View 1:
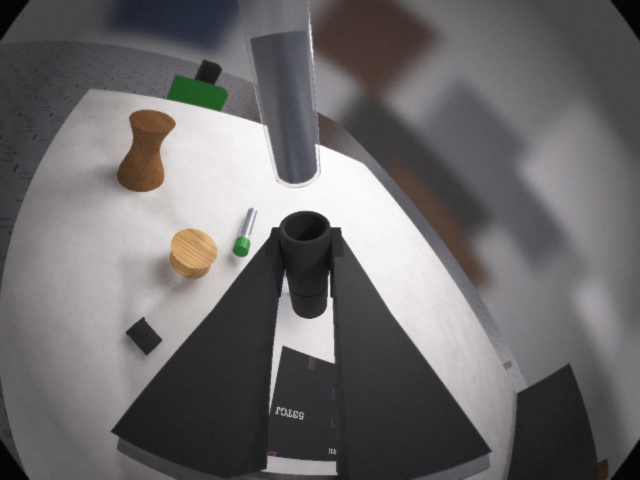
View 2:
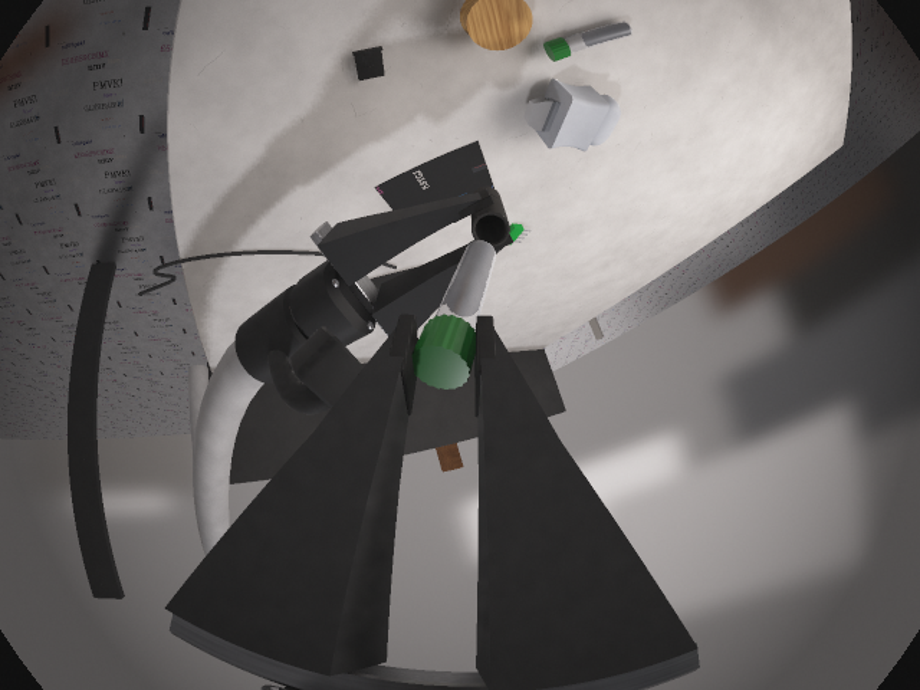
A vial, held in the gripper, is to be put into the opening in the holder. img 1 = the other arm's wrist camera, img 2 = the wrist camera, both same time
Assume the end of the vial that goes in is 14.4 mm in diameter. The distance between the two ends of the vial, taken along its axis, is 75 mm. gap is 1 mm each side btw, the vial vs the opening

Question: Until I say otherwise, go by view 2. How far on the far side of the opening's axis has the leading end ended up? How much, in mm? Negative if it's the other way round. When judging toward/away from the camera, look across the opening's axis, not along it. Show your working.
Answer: View 2: leading end at (480, 253), opening at (490, 229)
View 1: leading end at (298, 174), opening at (304, 225)
Let g be the gap along the axis, d the offset away from view 2's camera, and s the offset to the right in view 2
s ≈ -6.2 mm
In view 2 it looks 10.1 mm out along the axis: 0.36 g + 0.93 d + 0.04 s = 10.1
In view 1 it looks 15.6 mm out along the axis: 0.77 g - 0.26 d + 0.58 s = 15.6
Solving: g = 25.4 mm, d = 1.3 mm
Final answer: 1.3

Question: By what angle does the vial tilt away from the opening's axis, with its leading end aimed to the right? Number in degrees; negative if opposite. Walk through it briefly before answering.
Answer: Leading end at (480, 253)
50 mm back along its center line: (457, 317)
If it were straight, that would be at (484, 315)
The difference has a component of 27.6 px to the left
At about 2.94 px/mm, that's 27.6 / 2.94 = 9.4 mm
Its back end leans asin(9.4 / 50) = 11° that way, so its leading end points to the right
Final answer: 11
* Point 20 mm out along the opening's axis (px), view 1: (302, 180)
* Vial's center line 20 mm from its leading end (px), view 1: (288, 114)
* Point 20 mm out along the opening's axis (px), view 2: (493, 244)
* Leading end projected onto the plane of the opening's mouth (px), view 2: (479, 233)
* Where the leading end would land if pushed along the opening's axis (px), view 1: (301, 236)

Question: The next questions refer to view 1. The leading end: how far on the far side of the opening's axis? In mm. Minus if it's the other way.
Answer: -6.2

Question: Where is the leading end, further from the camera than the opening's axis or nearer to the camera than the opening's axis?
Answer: Nearer

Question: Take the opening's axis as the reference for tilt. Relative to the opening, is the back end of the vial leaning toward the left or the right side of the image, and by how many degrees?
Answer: Toward the left side, 4 degrees
